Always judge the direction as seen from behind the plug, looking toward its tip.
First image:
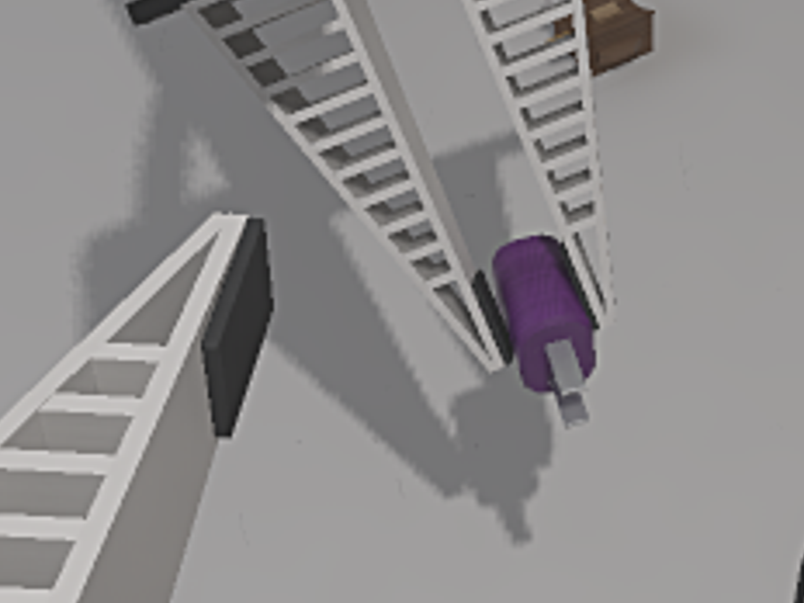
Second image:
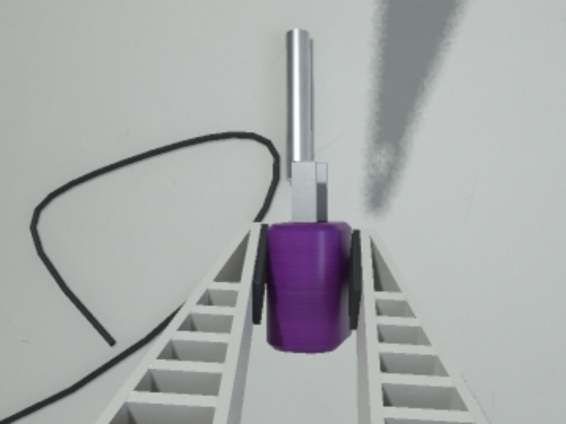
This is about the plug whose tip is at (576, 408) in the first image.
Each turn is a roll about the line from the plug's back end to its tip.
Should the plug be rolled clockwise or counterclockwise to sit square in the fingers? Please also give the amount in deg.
15 degrees clockwise
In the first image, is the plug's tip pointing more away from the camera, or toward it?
toward
